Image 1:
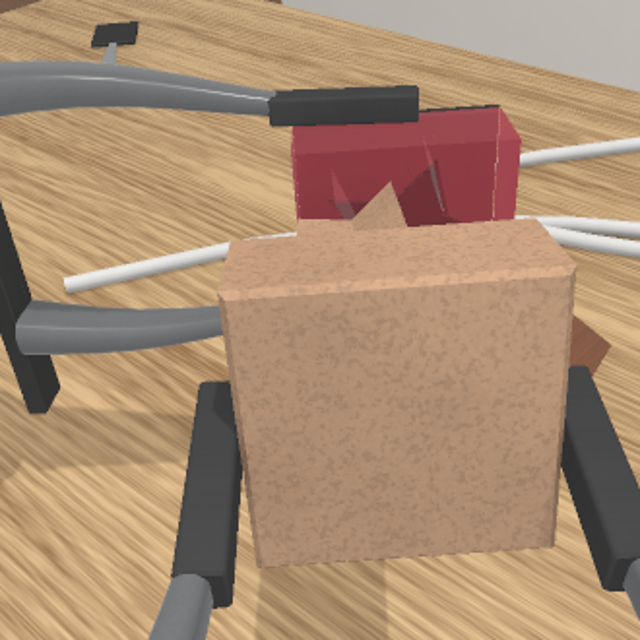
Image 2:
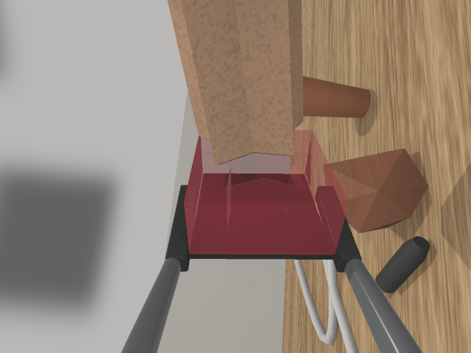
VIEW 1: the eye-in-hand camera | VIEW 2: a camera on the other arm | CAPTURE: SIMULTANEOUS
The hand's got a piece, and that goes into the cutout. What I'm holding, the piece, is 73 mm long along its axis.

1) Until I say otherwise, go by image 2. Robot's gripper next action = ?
Swing the piece's rear end 9° to the right, pivoting on its tip. Shift the piece 3 mm to the right and 10 mm further from the camera. Then push it straight in.
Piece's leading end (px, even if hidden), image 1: (367, 259)
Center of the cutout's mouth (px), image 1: (406, 246)
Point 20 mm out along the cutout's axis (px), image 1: (416, 288)
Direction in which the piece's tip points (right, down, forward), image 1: [-0.02, -0.46, 0.89]
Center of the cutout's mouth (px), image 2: (260, 159)
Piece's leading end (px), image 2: (251, 139)
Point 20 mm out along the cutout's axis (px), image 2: (263, 106)
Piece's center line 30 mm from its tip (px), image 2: (238, 35)
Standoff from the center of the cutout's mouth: 13 mm
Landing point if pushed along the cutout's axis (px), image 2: (250, 174)
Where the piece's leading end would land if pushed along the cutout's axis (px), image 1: (363, 232)
